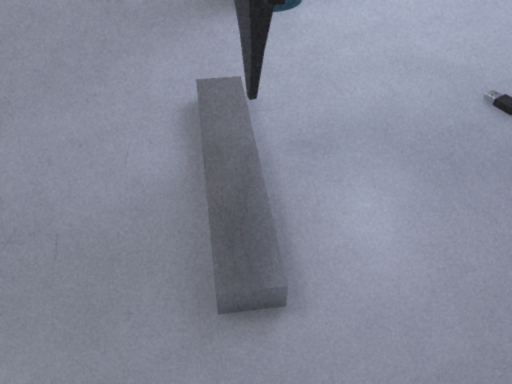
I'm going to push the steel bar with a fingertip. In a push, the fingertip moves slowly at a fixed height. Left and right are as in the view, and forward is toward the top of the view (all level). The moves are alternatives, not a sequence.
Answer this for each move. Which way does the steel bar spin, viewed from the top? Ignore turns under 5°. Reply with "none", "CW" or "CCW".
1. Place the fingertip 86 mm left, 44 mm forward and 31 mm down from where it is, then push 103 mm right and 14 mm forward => CW
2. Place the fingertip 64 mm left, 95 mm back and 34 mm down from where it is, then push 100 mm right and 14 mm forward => CCW
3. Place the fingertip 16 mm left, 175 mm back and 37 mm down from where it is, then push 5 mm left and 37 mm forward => none
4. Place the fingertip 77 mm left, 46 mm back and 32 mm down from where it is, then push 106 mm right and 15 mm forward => CW
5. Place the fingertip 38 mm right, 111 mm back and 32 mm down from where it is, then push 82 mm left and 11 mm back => CW
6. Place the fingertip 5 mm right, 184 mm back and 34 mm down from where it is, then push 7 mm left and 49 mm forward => none
